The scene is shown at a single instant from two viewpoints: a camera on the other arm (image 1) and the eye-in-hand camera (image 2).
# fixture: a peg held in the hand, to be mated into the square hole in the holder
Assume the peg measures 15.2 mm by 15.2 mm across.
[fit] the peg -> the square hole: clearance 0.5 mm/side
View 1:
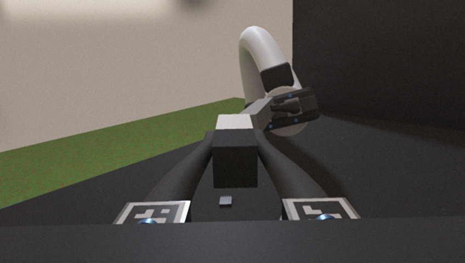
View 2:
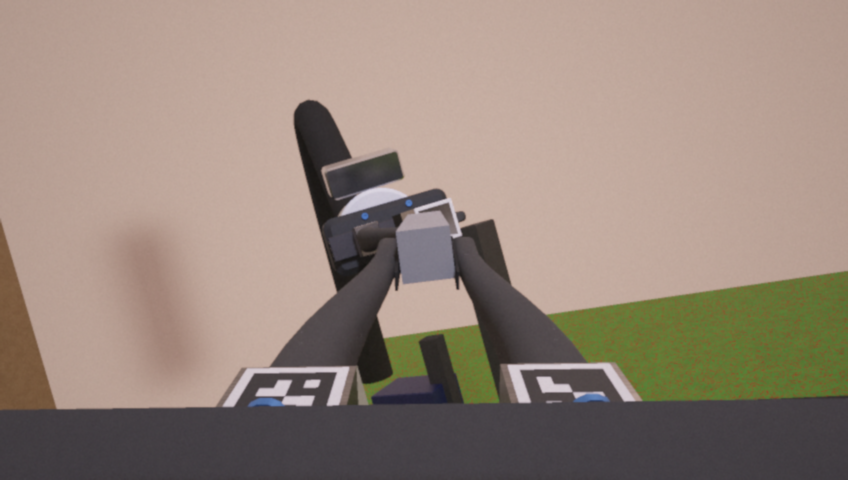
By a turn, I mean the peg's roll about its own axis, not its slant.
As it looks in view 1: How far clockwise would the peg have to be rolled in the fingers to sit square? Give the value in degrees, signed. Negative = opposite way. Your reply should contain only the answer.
-6

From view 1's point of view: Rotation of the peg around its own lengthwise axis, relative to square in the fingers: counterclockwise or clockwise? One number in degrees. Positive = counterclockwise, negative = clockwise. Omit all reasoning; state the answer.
-6

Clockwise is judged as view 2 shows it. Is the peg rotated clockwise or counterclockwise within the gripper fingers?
counterclockwise

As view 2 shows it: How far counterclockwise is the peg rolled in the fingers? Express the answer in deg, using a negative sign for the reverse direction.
6

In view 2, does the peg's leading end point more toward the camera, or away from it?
away
